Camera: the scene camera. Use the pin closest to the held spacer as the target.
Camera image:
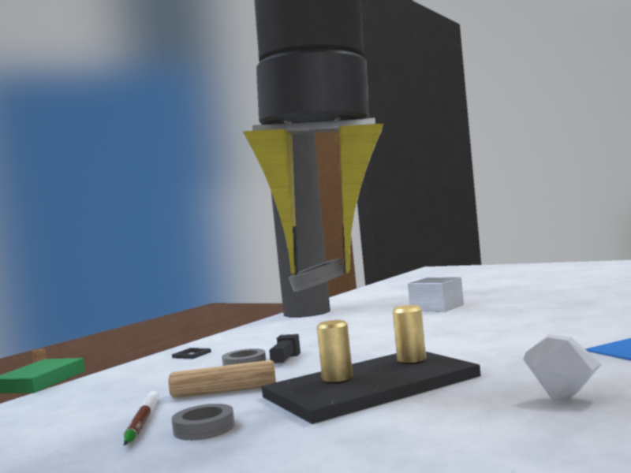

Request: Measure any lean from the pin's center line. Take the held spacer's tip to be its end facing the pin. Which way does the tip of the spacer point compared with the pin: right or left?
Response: Right
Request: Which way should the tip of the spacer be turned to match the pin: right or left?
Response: Left
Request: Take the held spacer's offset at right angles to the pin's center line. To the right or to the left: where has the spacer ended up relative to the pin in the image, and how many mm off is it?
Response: To the left, 5.7 mm
